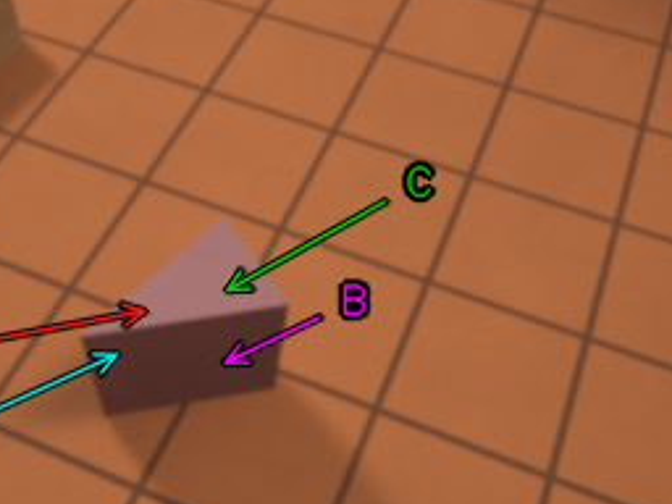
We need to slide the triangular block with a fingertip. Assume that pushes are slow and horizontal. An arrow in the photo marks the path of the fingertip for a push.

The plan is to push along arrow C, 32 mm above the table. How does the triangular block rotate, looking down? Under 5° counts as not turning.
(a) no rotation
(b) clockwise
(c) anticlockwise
a
